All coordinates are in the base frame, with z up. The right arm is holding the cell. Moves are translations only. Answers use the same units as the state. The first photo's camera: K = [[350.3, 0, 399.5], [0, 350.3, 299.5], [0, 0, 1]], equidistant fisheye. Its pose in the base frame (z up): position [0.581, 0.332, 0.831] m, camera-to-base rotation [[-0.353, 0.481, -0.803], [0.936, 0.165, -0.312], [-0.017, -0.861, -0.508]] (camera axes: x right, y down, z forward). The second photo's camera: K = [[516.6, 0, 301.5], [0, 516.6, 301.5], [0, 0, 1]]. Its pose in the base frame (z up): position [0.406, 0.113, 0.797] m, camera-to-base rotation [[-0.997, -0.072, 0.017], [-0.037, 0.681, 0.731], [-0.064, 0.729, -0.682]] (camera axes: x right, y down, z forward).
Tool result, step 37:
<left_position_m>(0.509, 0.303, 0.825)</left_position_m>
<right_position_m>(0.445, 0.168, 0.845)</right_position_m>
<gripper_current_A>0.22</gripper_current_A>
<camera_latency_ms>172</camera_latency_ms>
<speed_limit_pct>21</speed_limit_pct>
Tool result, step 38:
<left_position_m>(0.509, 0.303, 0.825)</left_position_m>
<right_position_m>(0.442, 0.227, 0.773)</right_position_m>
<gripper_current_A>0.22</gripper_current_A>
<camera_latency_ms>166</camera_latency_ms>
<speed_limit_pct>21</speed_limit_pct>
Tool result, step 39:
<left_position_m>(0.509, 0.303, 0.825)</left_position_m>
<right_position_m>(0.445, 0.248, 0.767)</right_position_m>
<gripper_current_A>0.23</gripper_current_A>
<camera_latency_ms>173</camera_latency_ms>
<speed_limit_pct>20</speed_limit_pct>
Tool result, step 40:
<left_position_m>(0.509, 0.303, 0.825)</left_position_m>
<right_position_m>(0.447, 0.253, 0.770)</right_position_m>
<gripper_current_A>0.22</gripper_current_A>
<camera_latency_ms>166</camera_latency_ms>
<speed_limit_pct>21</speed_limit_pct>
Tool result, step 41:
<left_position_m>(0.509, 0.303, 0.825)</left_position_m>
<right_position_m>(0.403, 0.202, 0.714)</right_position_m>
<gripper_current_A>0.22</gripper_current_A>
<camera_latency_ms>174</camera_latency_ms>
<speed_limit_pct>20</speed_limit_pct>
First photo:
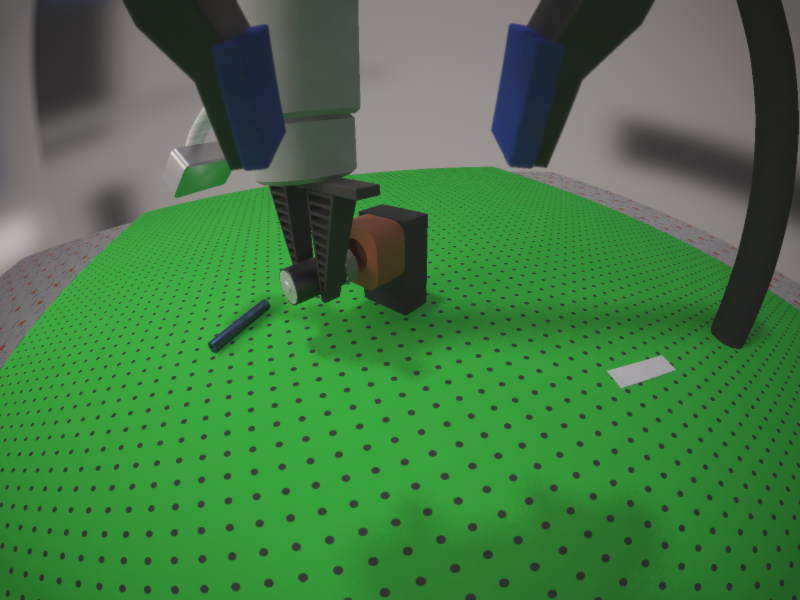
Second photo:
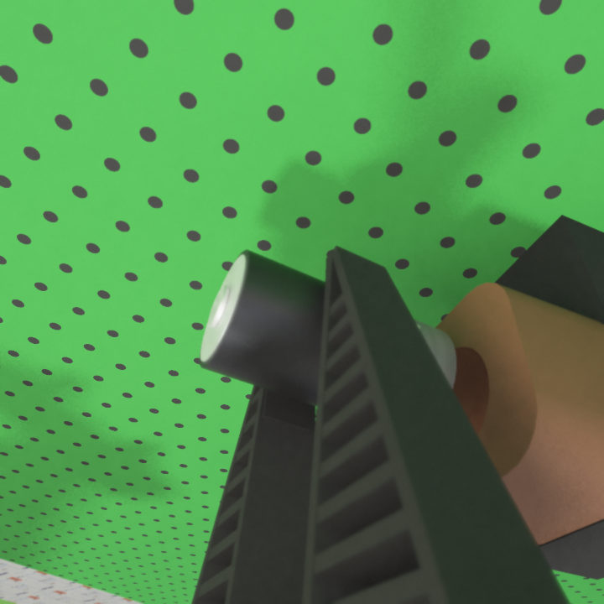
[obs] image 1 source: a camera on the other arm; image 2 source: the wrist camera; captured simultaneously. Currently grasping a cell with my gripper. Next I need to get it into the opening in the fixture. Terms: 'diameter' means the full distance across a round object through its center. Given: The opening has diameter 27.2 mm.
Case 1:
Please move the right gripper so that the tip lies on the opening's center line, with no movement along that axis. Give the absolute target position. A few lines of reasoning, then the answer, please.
Now at (0.403, 0.202, 0.714)
Move by (0.000, -0.001, 0.004)
x: 0.403 + 0.000 = 0.403
y: 0.202 - 0.001 = 0.201
z: 0.714 + 0.004 = 0.718
=> (0.403, 0.201, 0.718)
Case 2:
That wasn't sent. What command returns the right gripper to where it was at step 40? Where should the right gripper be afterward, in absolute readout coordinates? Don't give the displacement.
(0.447, 0.253, 0.770)
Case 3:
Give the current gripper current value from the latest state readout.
0.22 A
